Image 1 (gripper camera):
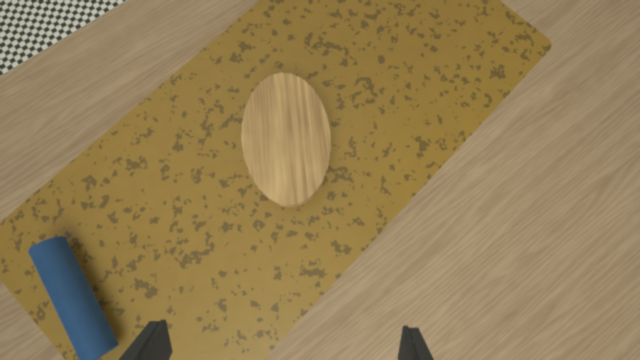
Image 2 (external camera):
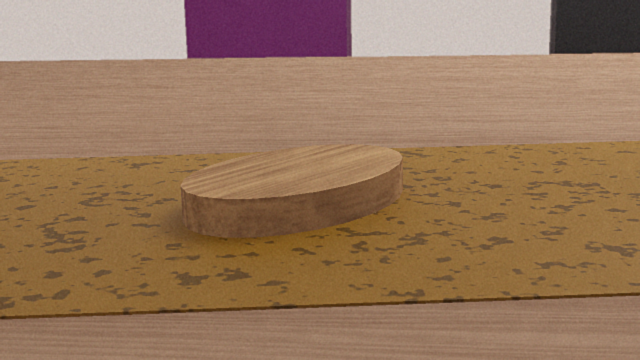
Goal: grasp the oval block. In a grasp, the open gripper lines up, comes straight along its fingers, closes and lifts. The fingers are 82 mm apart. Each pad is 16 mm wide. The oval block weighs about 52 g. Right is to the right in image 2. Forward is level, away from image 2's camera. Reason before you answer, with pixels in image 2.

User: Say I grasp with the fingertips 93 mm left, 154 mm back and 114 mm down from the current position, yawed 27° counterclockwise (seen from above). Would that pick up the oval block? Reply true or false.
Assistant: Open fingertips: (122, 168) and (347, 180)
Their height above the table: 25 mm
Way in: clear.
Between the pads: nothing. They close 11 mm to the side of it.
Answer: false
